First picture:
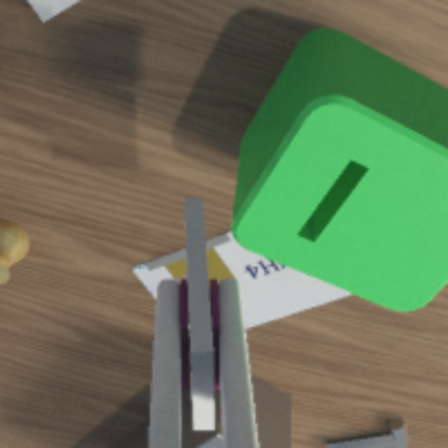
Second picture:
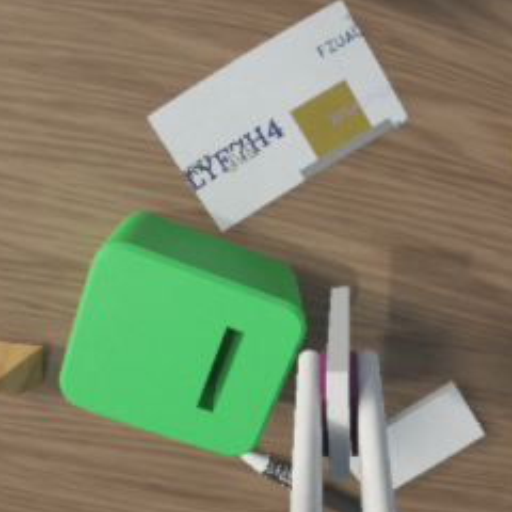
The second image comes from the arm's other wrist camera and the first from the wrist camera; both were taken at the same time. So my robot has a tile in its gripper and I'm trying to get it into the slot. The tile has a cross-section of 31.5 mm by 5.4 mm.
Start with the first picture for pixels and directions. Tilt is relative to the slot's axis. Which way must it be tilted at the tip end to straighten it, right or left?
right

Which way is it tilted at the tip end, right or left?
left

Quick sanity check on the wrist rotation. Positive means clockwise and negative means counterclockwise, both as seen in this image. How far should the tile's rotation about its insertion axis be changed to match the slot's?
24°

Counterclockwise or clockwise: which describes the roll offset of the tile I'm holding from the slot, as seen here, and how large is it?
Counterclockwise, 24°.

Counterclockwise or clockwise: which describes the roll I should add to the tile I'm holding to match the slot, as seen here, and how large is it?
Clockwise, 24°.

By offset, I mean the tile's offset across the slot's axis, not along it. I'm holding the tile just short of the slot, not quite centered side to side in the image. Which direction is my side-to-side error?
Leftward.

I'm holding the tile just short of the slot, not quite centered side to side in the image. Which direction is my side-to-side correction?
Rightward.

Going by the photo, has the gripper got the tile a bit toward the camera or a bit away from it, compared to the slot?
A bit away from the camera, 13.5 mm.

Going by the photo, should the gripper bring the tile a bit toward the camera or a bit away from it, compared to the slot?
A bit toward the camera, 13.5 mm.
